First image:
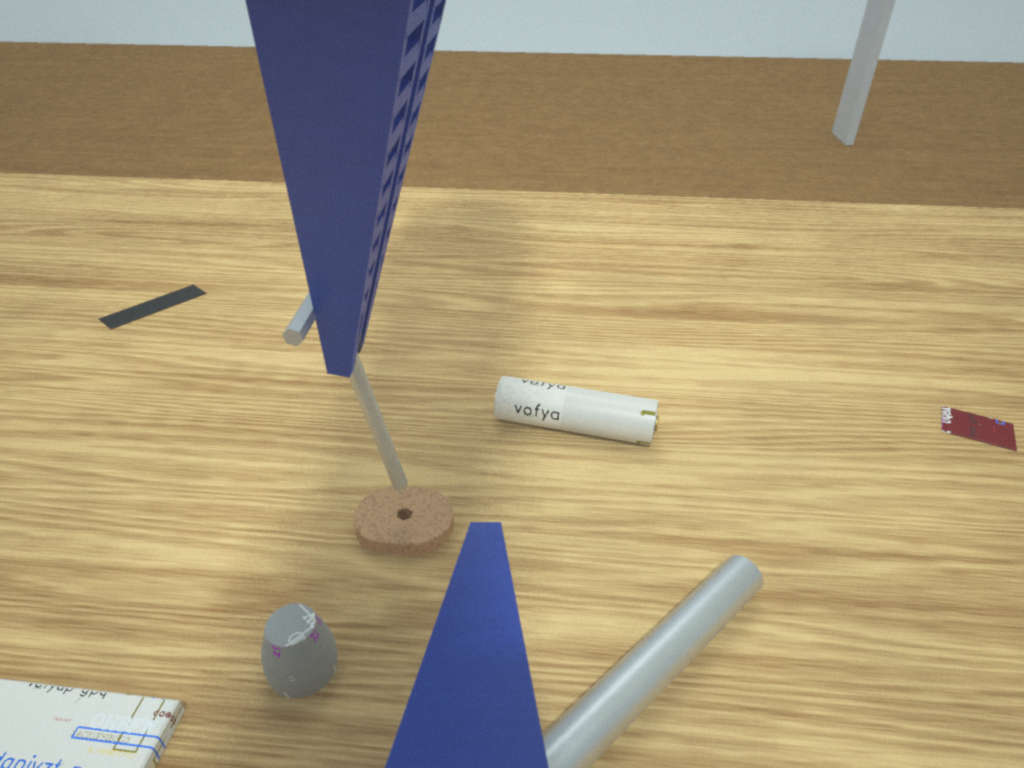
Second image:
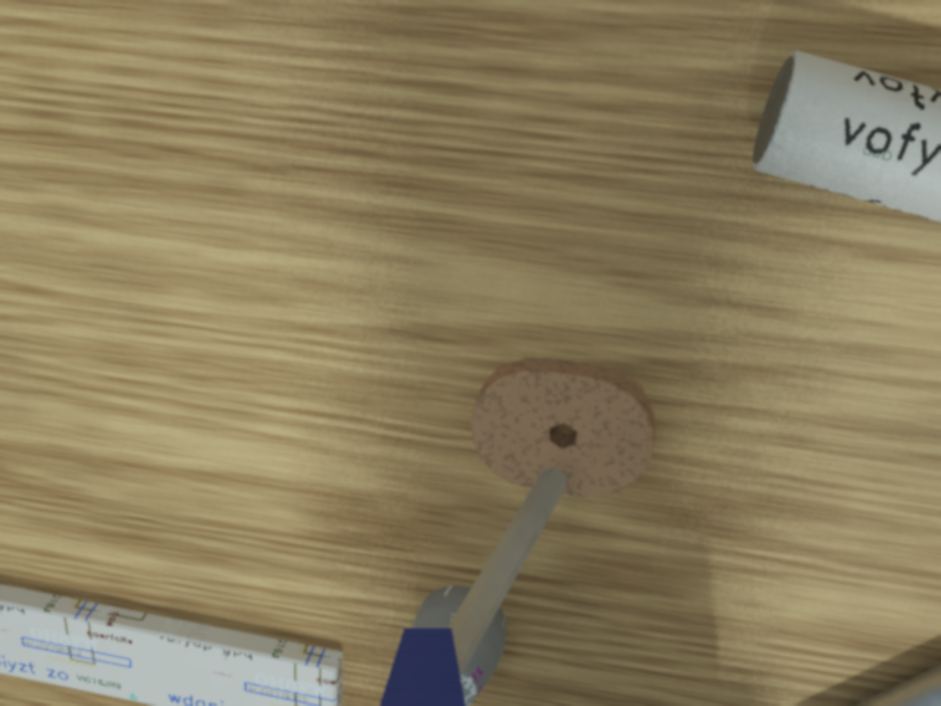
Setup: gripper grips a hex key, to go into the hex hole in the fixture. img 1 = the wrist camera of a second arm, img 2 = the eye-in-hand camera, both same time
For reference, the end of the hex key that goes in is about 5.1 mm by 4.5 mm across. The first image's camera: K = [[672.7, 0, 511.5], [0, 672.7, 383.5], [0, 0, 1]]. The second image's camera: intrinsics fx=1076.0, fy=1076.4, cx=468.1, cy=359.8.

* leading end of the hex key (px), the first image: (401, 486)
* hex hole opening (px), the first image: (404, 513)
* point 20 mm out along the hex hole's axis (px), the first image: (399, 471)
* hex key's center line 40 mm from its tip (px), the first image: (363, 390)
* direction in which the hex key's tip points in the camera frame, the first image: [0.19, 0.81, 0.56]
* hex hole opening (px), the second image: (562, 437)
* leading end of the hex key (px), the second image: (554, 478)
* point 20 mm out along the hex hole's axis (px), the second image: (549, 500)
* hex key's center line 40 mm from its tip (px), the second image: (470, 623)
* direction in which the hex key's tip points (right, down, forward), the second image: [0.38, -0.45, 0.81]
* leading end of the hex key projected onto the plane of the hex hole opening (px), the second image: (563, 437)
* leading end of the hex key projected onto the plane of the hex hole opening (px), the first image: (404, 513)
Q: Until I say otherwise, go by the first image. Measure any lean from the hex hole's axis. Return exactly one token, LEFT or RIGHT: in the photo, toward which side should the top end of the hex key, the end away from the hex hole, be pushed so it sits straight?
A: RIGHT
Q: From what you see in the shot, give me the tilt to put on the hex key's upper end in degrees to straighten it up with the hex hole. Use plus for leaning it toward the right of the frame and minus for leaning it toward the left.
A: 11°
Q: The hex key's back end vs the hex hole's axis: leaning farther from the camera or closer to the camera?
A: farther
